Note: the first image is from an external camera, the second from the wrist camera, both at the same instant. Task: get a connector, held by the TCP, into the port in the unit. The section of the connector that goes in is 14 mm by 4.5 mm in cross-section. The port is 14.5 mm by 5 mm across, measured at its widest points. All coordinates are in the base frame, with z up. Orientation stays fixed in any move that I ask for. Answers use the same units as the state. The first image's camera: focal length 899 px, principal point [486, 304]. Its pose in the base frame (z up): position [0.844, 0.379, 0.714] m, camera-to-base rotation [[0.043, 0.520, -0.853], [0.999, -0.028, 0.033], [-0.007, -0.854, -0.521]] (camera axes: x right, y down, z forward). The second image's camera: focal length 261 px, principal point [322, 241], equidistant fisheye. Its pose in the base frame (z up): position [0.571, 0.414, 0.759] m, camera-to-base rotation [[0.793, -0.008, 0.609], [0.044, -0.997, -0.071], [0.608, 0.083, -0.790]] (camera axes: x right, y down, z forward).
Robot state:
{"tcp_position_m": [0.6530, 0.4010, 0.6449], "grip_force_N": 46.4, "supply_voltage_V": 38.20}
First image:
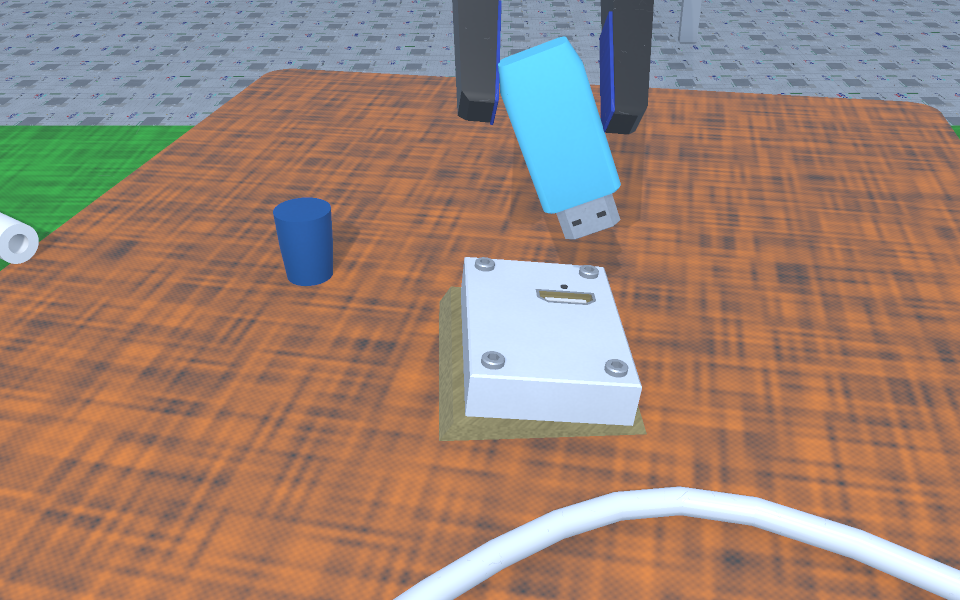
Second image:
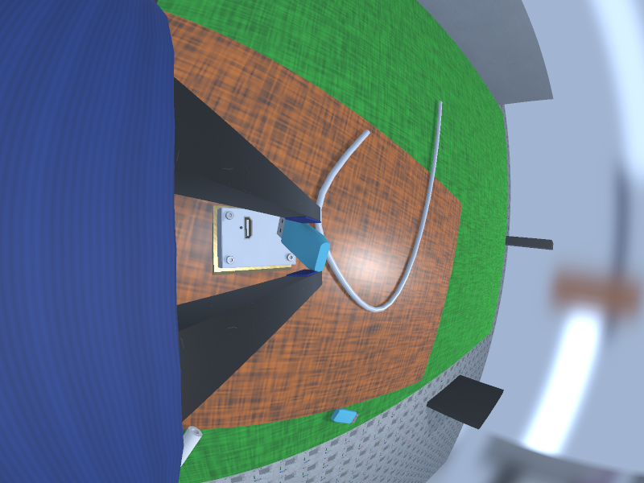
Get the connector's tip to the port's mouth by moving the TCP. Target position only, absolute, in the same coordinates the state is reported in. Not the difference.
[0.6410, 0.3970, 0.6185]

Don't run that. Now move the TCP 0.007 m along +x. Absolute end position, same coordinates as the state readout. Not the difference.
[0.6600, 0.4010, 0.6449]
